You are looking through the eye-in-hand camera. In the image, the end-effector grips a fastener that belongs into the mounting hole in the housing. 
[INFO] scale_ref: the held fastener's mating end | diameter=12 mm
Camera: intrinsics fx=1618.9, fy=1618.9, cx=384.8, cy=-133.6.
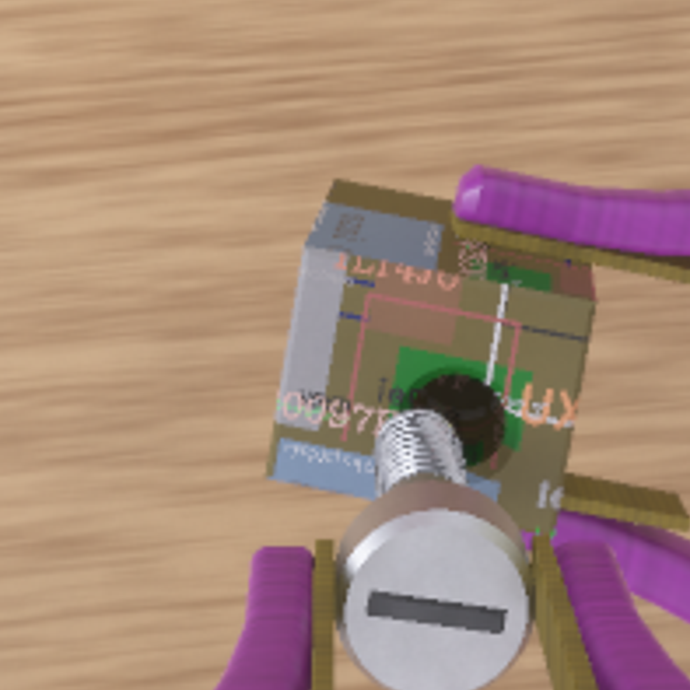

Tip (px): [416, 448]
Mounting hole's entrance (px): [457, 426]
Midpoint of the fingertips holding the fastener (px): [432, 572]
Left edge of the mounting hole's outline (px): [408, 418]
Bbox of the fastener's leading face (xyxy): [374, 408, 459, 489]
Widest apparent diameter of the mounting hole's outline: 99 px
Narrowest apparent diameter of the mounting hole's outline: 94 px
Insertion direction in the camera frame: [0.08, -0.06, 0.99]
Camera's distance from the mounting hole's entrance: 23.3 cm
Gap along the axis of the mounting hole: 1 mm
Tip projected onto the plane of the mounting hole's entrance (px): [417, 446]
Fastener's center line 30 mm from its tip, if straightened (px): [400, 555]

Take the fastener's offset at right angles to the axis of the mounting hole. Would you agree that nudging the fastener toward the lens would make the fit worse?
No

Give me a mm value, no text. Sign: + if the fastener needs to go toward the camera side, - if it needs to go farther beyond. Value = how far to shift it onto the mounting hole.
4

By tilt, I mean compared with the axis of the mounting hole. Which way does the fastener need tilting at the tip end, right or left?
Right

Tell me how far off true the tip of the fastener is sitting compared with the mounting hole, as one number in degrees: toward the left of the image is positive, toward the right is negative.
7.1°
